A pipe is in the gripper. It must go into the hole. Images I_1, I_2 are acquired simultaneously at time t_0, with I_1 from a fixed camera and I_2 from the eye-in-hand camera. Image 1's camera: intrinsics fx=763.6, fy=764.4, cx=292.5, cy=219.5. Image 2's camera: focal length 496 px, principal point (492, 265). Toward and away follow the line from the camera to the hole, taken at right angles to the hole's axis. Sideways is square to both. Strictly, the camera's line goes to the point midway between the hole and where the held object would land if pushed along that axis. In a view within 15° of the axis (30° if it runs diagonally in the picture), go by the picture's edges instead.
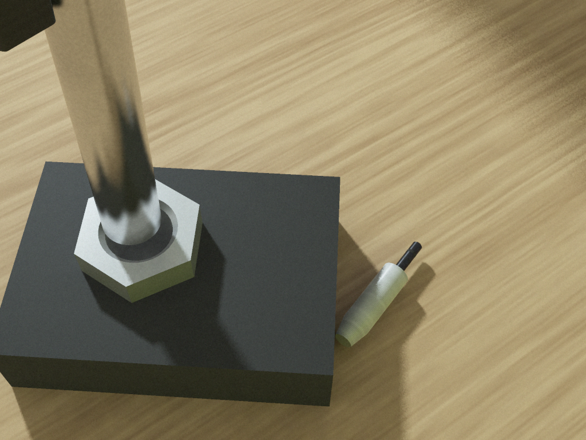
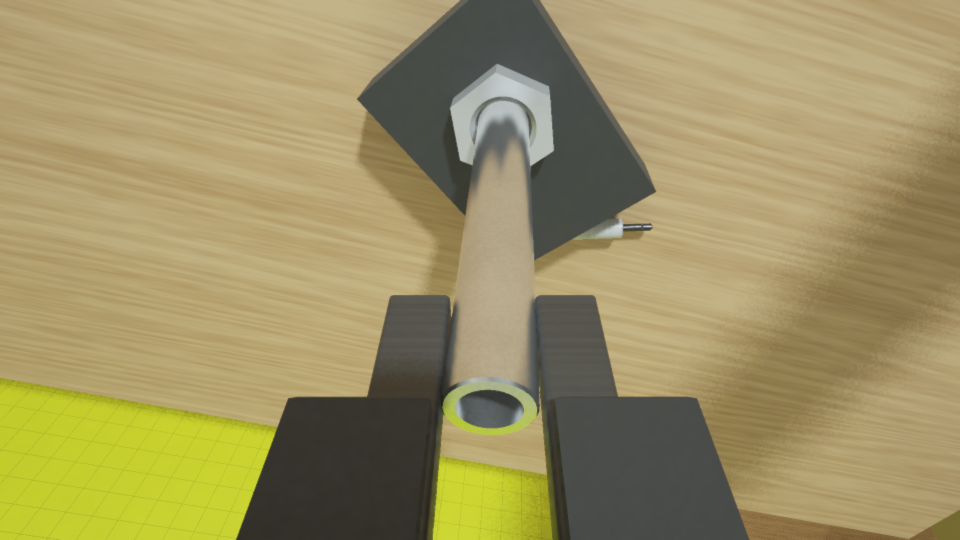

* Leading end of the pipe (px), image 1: (131, 219)
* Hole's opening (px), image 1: (138, 228)
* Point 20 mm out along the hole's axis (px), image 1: (126, 188)
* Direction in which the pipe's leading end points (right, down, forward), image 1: [-0.05, 0.54, 0.84]
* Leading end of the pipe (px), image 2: (503, 125)
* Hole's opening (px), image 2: (503, 129)
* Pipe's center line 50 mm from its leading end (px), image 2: (499, 207)
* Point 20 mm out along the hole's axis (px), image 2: (500, 154)
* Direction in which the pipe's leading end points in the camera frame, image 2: [0.04, -0.65, 0.76]
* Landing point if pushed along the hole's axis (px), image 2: (503, 123)
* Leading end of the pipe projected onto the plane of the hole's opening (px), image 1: (132, 223)
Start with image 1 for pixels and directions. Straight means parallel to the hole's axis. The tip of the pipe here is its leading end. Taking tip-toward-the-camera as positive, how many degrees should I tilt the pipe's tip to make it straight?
2 degrees
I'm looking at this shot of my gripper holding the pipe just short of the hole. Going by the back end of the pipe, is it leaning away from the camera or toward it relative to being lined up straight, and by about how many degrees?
Toward the camera, 2°
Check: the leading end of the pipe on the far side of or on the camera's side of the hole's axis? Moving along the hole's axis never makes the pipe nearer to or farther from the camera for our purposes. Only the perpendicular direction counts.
Far side
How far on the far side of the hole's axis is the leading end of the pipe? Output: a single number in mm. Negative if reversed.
2.2
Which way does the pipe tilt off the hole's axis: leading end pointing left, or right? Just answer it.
Left
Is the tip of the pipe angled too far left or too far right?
Too far left
